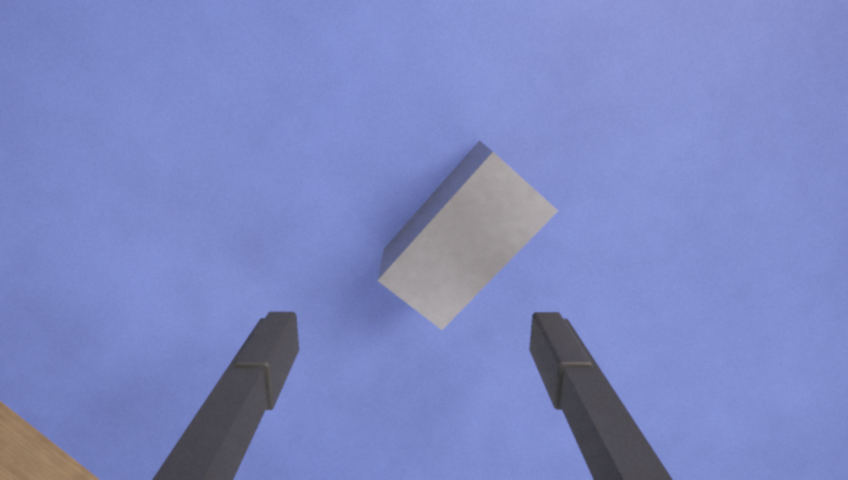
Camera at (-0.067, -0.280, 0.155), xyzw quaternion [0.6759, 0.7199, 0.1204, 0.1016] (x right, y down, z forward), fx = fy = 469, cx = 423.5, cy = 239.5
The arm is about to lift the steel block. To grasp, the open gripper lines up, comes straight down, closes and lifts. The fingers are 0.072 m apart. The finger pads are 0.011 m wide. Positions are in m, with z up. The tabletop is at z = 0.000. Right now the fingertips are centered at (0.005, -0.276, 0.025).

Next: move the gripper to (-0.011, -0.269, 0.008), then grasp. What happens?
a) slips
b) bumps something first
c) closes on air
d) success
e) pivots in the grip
d
